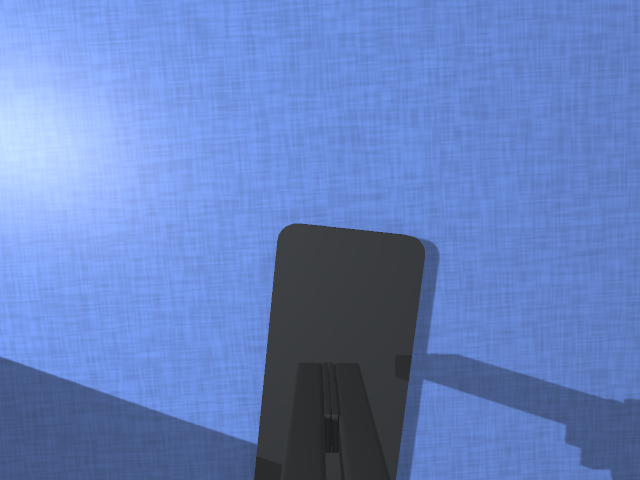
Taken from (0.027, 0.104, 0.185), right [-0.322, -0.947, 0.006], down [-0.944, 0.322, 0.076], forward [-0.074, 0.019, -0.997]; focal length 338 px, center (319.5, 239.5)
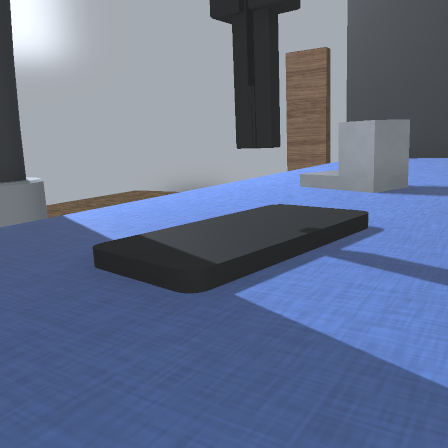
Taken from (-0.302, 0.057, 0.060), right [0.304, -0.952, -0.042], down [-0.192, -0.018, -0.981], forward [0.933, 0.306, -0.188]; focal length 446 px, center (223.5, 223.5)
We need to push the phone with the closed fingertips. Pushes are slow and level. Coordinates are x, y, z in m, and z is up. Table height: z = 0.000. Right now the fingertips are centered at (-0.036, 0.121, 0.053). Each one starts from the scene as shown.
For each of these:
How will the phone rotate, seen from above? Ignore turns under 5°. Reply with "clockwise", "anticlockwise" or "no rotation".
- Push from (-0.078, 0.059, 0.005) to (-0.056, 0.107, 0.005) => anticlockwise
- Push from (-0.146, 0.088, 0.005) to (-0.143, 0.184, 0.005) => clockwise
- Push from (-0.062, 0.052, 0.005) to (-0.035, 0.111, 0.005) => anticlockwise
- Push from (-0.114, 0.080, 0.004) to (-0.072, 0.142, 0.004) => clockwise
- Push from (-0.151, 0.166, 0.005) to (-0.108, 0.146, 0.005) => no rotation
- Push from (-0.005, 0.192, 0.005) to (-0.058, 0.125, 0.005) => no rotation
